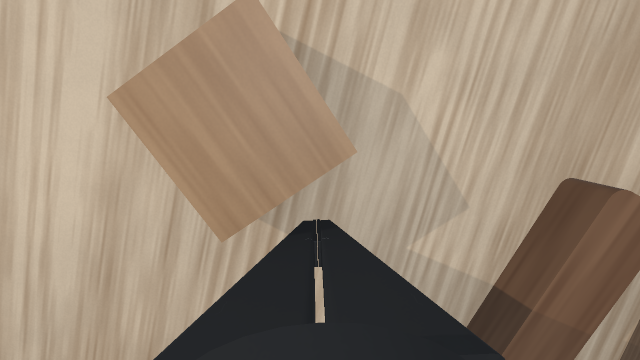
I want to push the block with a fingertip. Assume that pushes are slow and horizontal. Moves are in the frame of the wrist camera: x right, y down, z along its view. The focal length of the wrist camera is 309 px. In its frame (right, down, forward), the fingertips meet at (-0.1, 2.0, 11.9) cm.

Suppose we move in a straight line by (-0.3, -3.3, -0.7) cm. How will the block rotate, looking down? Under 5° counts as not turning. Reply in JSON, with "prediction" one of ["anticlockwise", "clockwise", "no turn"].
{"prediction": "anticlockwise"}

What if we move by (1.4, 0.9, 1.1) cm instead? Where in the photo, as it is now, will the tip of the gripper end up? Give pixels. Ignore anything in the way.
(349, 248)

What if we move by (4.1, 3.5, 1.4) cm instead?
(411, 306)
